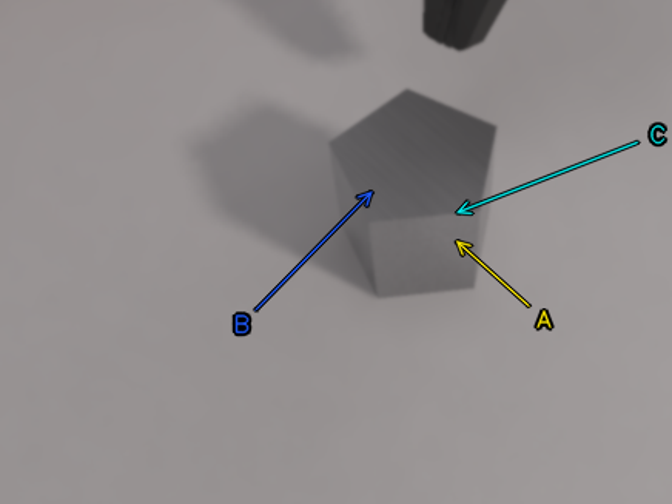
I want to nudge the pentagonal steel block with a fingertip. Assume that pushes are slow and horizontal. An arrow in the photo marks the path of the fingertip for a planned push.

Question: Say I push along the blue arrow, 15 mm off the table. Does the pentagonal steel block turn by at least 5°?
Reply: Yes.
